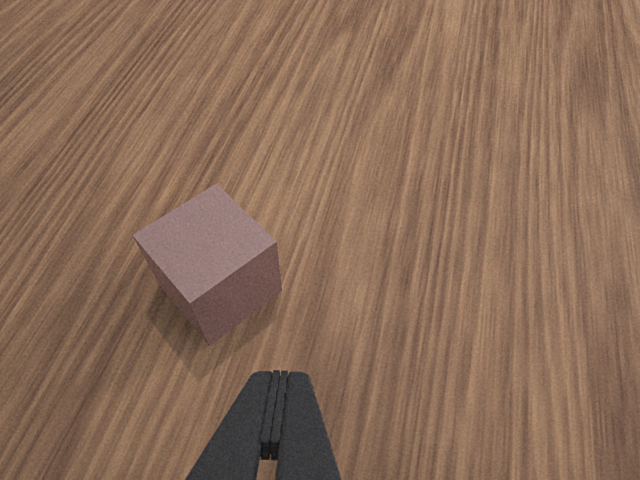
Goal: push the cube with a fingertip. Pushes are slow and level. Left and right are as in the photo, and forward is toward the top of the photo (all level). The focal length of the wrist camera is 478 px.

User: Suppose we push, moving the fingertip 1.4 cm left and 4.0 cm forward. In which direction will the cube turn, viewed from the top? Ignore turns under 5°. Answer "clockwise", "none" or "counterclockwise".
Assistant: counterclockwise

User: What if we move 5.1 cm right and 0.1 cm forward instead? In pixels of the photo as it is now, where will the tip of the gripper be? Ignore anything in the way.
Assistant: [464, 375]
